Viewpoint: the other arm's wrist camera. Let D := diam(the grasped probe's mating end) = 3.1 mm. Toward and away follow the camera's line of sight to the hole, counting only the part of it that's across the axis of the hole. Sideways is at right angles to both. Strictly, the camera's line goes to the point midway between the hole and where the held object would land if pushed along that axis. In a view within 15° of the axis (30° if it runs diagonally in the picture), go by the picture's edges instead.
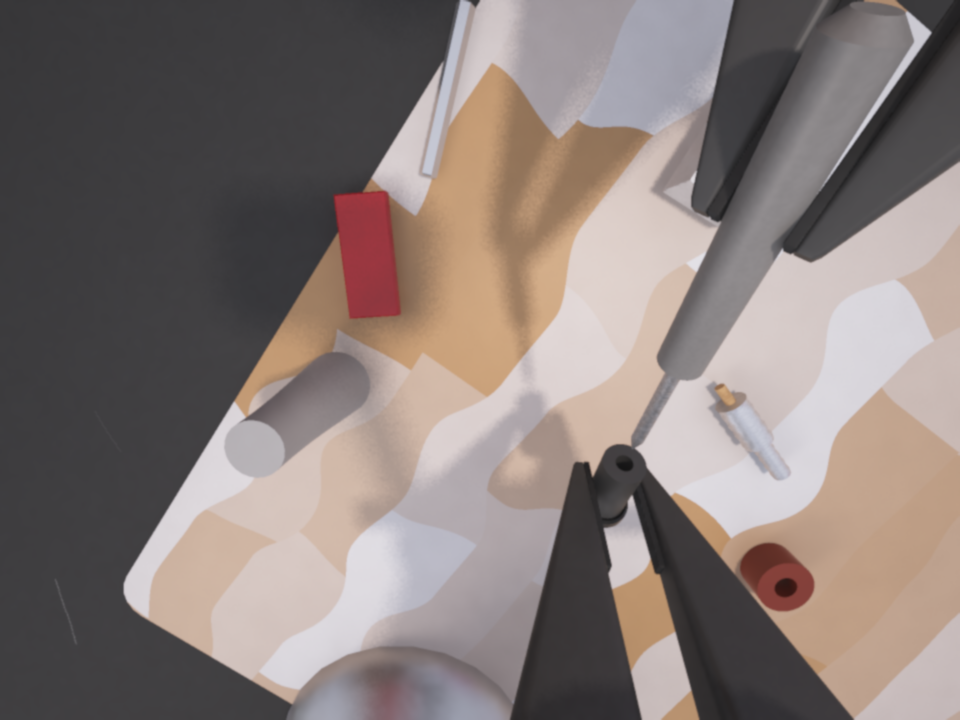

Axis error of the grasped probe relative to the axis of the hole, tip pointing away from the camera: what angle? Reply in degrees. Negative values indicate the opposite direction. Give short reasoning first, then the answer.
If it were straight, the grasped probe would be seen about 34° from end-on
It's seen about 34° from end-on
Its tail end leans 34 - 34 = 0°
Answer: 0
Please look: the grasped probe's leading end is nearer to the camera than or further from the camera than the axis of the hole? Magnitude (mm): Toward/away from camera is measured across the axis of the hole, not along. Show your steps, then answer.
Tip at (632, 448), hole at (624, 463)
Gap along the axis ≈ 6.7 mm
Pushed straight in, it lands at (625, 461)
Its miss has a component of 2.3 px further from the camera
Scale that way ≈ 3.31 px/mm
Offset = 2.3 / 3.31 = 0.7 mm
Answer: further, 0.7 mm
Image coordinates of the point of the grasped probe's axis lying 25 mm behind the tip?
(665, 389)
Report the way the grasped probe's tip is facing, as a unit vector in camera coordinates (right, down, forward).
[-0.01, 0.63, 0.78]
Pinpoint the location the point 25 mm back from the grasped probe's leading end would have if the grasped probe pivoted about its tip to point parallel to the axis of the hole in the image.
(665, 389)
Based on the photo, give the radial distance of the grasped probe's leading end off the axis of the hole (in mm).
0.7 mm
